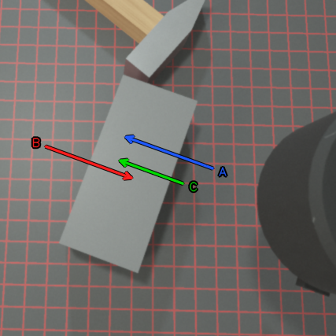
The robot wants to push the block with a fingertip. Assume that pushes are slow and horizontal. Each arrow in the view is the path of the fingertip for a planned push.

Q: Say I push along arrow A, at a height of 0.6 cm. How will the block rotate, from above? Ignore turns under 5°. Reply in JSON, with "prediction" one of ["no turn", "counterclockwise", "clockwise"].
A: {"prediction": "counterclockwise"}
